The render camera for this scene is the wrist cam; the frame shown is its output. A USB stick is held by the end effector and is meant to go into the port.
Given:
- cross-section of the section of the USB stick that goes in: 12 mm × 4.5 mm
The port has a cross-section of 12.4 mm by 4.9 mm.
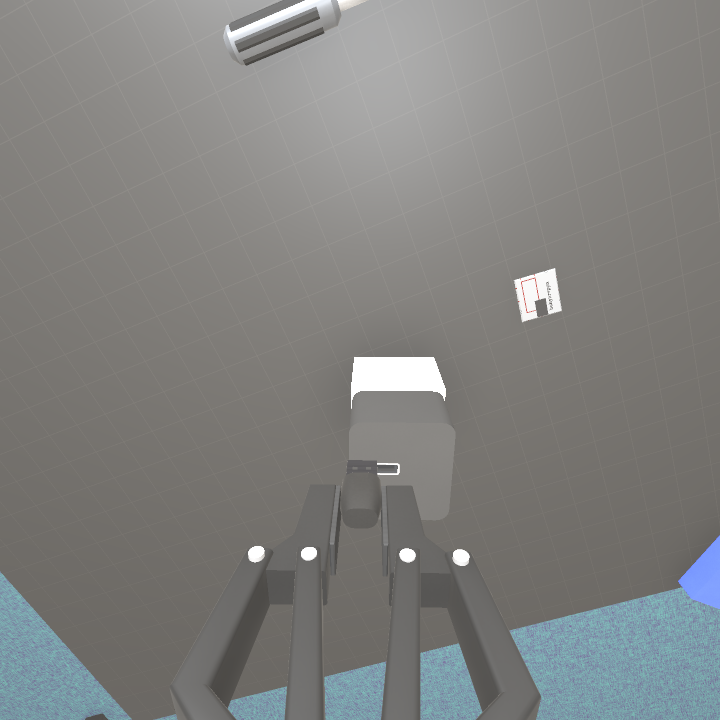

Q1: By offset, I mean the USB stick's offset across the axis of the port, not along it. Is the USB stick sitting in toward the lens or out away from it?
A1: in

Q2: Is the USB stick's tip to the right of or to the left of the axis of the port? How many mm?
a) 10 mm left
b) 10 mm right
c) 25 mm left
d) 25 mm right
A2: a

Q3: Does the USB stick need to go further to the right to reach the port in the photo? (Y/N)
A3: Y

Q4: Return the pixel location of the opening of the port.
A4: (384, 469)

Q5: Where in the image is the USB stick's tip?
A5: (362, 464)

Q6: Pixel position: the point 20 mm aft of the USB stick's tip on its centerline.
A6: (361, 496)

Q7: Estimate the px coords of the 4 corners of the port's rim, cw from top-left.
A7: (371, 464), (397, 464), (397, 473), (371, 473)

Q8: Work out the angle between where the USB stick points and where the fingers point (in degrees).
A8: 0.9

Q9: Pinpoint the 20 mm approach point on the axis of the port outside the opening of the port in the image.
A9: (386, 495)

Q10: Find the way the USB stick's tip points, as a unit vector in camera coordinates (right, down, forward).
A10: [0.03, -0.36, 0.93]

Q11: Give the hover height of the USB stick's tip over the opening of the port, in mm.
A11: 28

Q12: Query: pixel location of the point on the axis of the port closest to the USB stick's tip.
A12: (386, 508)

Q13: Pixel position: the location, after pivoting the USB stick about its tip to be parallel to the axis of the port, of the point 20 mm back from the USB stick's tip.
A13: (361, 496)

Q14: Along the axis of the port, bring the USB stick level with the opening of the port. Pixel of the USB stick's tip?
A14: (363, 429)
